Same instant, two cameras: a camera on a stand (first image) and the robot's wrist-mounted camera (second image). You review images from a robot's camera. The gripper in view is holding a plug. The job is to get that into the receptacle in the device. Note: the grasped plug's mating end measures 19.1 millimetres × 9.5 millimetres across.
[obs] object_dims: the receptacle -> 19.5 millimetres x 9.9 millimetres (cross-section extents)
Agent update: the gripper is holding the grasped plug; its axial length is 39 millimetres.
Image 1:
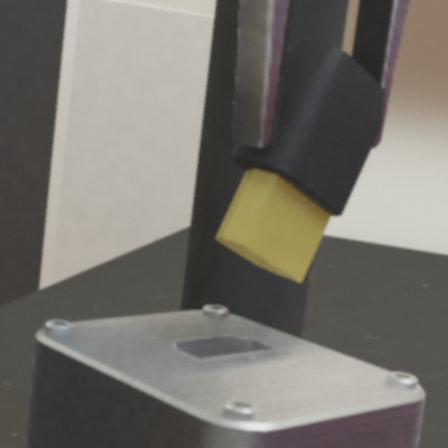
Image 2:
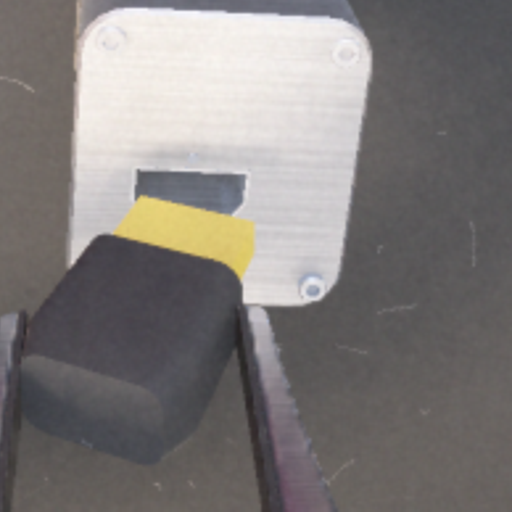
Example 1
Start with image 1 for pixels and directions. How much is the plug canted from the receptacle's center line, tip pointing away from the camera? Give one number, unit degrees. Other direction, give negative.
-17
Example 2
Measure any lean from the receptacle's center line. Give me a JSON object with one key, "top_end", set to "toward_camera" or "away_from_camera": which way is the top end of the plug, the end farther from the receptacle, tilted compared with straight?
{"top_end": "away_from_camera"}
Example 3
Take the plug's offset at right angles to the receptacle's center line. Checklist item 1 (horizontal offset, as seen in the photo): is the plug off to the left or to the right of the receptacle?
Right
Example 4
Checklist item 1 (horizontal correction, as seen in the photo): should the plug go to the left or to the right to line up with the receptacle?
Left
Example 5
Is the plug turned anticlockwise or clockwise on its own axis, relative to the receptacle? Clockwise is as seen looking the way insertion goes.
anticlockwise
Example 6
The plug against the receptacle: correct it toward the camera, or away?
away
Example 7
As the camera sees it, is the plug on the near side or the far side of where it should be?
the near side
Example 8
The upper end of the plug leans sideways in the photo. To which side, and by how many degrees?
Right, 17°
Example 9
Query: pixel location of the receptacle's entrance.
(220, 346)
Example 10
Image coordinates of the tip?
(254, 258)
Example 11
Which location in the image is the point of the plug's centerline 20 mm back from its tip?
(299, 159)
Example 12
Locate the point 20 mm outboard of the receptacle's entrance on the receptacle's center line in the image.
(232, 241)
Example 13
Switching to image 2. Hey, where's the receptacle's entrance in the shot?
(189, 195)
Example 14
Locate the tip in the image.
(196, 234)
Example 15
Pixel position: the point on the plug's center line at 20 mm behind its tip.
(149, 312)
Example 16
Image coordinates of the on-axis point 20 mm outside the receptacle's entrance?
(198, 272)
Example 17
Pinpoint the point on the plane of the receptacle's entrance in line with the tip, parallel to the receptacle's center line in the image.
(189, 168)
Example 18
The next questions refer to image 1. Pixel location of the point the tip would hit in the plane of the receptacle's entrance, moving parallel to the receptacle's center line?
(242, 354)
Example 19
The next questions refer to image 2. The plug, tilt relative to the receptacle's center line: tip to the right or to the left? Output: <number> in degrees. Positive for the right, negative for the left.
24
